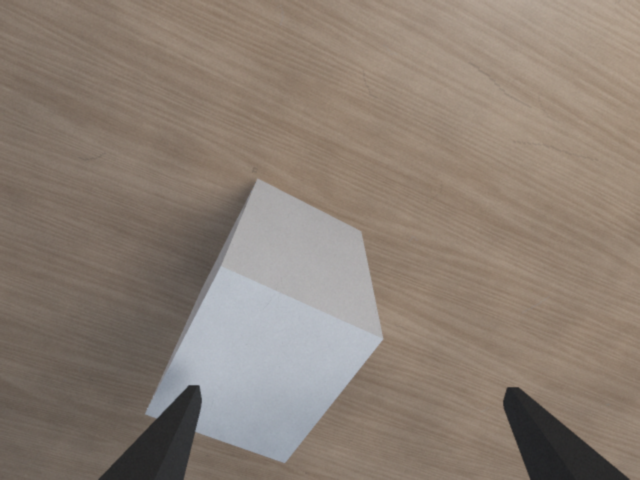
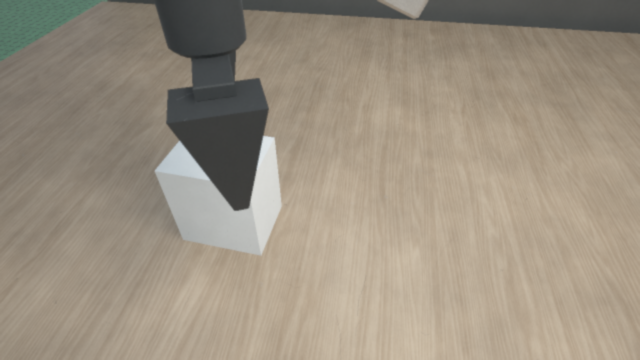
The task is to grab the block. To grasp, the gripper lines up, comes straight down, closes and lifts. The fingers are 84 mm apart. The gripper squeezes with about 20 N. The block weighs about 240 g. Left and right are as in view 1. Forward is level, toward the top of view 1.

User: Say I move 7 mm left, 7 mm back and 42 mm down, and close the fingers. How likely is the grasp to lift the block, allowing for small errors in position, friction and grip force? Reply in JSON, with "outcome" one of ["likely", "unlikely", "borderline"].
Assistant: {"outcome": "unlikely"}

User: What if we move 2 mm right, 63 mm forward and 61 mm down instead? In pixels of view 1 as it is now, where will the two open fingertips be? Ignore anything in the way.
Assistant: (229, 117) and (477, 120)

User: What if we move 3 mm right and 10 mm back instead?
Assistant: (214, 417) and (507, 419)

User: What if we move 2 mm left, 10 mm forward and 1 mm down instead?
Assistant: (188, 364) and (503, 366)

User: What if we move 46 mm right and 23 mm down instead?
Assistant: (361, 336) and (618, 338)

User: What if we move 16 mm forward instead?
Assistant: (192, 346) and (517, 348)

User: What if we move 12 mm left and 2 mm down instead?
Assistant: (159, 388) and (459, 389)
